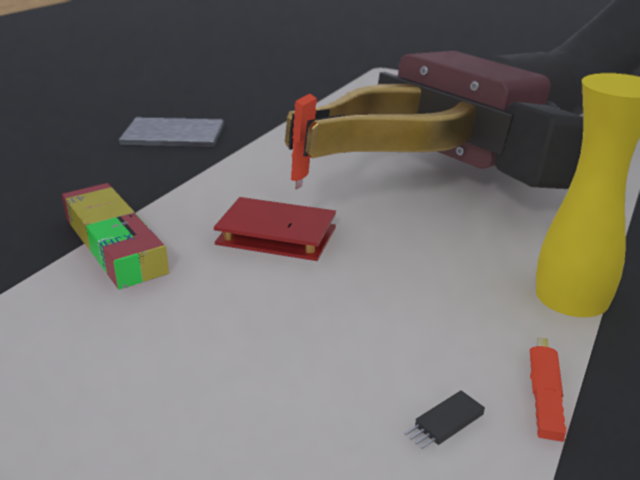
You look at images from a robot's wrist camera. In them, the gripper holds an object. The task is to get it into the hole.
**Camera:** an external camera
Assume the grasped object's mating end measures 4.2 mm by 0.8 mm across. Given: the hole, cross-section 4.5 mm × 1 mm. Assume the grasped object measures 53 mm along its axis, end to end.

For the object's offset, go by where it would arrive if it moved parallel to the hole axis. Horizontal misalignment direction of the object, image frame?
right

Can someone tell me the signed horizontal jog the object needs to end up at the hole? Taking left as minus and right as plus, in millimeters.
-4.6 mm

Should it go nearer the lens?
Yes

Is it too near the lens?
No

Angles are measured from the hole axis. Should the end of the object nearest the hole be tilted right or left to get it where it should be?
right

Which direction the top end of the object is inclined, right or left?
It is inclined to the right.

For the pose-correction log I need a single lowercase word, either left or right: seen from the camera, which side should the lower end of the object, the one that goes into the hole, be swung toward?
right

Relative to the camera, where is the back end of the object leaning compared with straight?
Toward the camera

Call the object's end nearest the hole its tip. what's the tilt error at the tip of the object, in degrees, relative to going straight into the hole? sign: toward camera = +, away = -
-18°
